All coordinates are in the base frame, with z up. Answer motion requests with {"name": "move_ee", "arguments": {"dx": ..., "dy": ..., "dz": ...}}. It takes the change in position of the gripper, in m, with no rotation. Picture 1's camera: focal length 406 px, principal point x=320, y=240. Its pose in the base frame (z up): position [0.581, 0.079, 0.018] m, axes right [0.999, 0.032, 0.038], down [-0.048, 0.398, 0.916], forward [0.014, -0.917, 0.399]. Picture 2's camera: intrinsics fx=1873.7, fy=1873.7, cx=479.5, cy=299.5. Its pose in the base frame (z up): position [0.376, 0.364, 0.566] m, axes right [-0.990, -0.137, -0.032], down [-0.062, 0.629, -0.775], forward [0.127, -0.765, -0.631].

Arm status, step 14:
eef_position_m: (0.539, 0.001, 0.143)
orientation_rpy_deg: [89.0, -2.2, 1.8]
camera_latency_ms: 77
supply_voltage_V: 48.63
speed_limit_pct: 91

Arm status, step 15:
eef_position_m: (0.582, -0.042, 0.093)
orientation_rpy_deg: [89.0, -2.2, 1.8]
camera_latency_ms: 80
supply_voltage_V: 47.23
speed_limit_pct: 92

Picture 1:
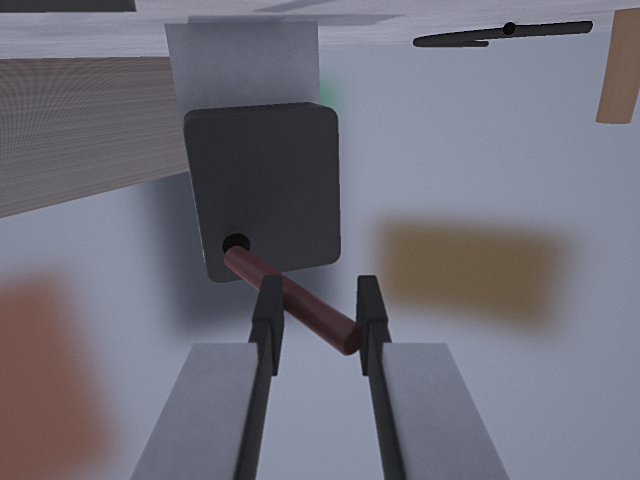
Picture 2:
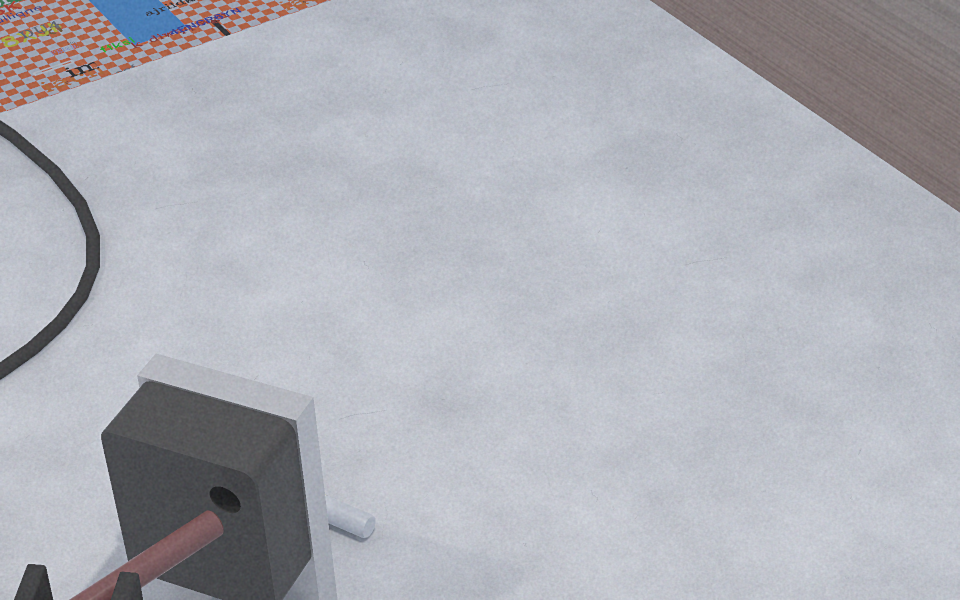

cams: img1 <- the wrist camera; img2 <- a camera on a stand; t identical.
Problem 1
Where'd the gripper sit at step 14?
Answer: (0.539, 0.001, 0.143)

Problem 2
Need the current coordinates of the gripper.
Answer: (0.582, -0.042, 0.093)

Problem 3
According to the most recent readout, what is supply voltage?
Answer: 47.23 V

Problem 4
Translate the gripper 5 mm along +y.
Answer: {"name": "move_ee", "arguments": {"dx": 0.000, "dy": 0.005, "dz": 0.000}}
